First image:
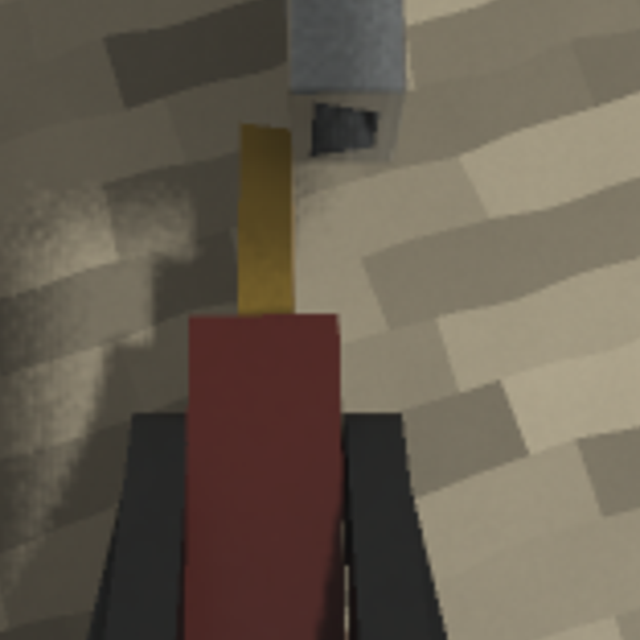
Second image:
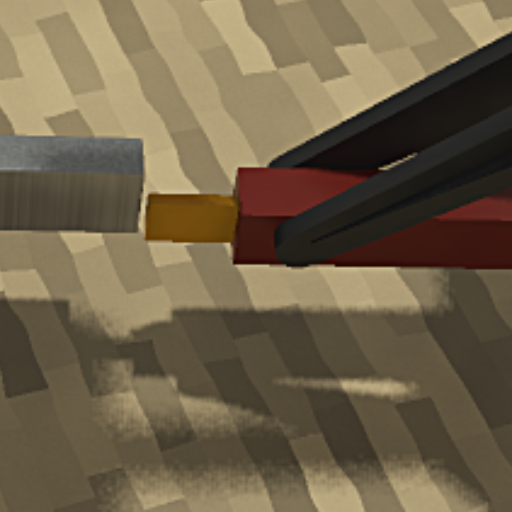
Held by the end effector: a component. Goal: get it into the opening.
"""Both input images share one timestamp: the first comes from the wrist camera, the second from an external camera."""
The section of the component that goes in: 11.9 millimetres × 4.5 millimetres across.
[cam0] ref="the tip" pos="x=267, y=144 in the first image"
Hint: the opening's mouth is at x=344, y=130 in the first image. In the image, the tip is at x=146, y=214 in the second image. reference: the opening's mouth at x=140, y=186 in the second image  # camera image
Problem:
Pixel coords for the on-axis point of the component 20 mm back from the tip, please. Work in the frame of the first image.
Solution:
x=268, y=359

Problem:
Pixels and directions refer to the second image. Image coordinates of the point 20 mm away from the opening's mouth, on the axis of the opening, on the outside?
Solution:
x=236, y=188

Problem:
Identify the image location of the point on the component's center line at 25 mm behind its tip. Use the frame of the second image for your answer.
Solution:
x=268, y=216

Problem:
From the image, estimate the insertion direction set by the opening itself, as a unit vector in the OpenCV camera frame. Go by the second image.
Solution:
[-1.00, -0.02, -0.04]

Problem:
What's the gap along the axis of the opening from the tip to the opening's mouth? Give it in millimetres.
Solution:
1 mm

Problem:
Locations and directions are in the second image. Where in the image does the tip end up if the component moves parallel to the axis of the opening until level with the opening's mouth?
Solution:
x=141, y=214

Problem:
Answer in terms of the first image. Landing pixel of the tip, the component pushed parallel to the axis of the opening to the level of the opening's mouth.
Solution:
x=267, y=133

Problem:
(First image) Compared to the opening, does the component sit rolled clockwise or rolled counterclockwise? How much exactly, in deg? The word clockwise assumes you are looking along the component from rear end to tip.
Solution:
Counterclockwise, 3°

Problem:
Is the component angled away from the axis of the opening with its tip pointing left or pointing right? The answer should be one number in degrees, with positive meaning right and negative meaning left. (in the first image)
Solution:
0

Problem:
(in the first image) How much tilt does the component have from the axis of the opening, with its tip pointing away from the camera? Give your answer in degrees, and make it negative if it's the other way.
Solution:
0
